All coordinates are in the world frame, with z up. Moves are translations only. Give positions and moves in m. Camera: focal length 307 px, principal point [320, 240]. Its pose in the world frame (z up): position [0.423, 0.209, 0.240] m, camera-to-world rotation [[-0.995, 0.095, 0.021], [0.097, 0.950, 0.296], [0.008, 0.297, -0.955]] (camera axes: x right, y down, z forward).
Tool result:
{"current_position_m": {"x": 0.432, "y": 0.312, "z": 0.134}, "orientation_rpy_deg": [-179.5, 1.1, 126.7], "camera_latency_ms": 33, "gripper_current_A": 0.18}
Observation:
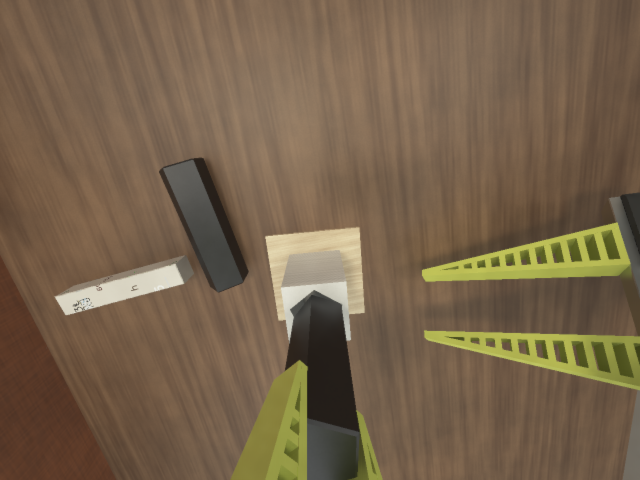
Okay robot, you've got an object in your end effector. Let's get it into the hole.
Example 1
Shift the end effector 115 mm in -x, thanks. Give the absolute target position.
{"x": 0.317, "y": 0.312, "z": 0.134}
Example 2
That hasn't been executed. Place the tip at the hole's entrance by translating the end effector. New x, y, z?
{"x": 0.434, "y": 0.311, "z": 0.133}
